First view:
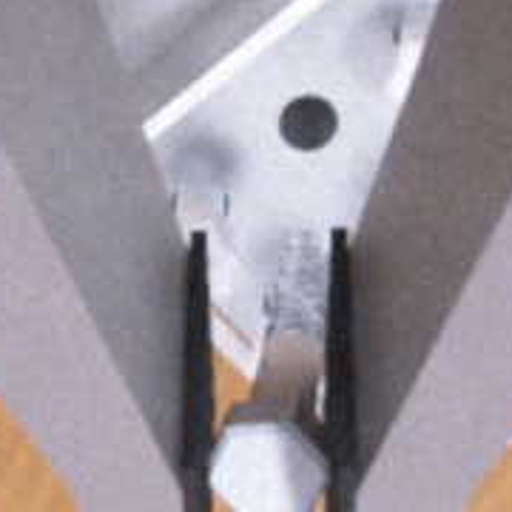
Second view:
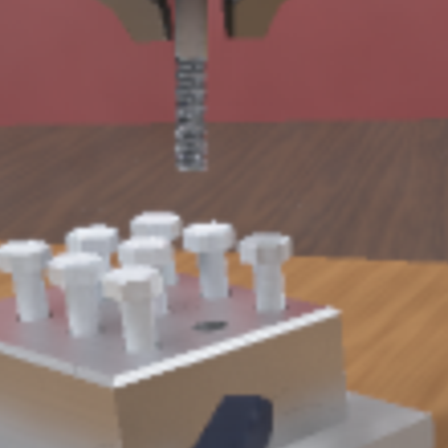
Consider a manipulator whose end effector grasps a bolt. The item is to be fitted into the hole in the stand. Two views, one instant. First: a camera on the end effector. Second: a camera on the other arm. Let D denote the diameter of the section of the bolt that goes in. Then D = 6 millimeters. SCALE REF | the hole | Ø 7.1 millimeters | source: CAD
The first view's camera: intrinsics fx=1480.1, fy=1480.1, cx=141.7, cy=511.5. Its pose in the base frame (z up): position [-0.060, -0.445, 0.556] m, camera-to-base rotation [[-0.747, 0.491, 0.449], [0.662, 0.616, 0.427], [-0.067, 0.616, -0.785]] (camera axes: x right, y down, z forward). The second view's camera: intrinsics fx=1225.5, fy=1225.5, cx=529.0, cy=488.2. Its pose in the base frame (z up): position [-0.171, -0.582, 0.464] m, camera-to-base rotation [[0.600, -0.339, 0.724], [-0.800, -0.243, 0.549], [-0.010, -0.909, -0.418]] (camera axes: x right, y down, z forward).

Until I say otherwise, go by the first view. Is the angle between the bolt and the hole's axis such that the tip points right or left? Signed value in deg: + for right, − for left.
7
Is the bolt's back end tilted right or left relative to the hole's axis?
left
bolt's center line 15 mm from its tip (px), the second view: (190, 87)
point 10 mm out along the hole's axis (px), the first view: (310, 160)
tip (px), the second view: (190, 168)
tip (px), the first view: (314, 254)
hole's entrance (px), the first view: (308, 123)
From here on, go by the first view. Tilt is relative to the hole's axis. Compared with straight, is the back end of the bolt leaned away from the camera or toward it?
Toward the camera
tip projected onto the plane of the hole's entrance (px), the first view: (308, 126)
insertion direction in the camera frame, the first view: [0.07, -0.62, 0.78]
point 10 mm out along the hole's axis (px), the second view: (203, 277)
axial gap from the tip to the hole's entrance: 31.3 mm
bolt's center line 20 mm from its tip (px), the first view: (292, 356)
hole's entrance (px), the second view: (209, 326)
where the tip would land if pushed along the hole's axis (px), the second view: (209, 325)
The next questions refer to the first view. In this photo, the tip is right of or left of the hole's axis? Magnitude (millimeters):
0.0 mm
